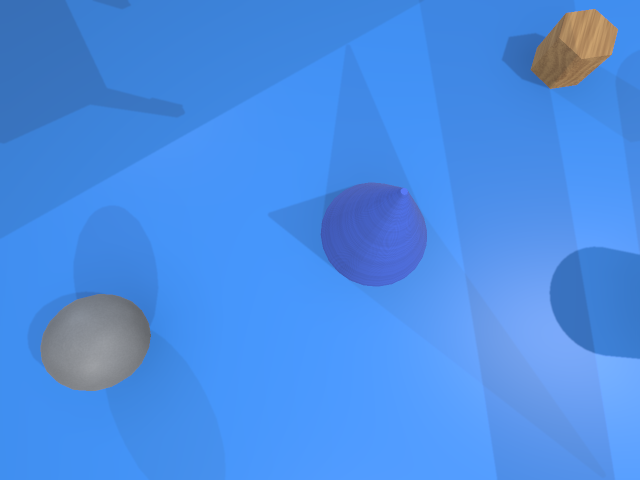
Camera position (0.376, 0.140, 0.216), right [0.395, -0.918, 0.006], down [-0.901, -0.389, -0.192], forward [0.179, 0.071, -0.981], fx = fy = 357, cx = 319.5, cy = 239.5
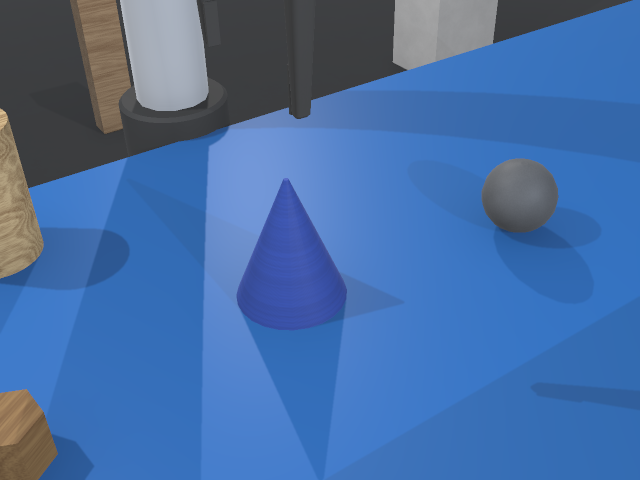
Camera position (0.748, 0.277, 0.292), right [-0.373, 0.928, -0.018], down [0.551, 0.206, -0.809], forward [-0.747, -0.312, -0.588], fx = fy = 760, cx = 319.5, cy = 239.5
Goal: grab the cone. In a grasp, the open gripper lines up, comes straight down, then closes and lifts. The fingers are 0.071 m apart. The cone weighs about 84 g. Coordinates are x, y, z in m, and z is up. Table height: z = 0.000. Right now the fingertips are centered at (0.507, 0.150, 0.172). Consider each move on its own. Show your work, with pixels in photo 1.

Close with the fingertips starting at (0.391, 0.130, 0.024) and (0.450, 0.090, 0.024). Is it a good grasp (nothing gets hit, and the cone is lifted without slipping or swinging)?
Open fingertips: (347, 291) and (454, 221)
Their height above the table: 0.024 m
Way in: clear.
The fingers overlap it by 0.012 m from their tips.
They only catch its edge, so the first finger pushes it aside.
Answer: No

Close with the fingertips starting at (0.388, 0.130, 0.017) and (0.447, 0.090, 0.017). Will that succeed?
Open fingertips: (343, 297) and (447, 229)
Their height above the table: 0.017 m
Way in: clear.
The fingers overlap it by 0.015 m from their tips.
They only catch its edge, so the first finger pushes it aside.
Answer: No.
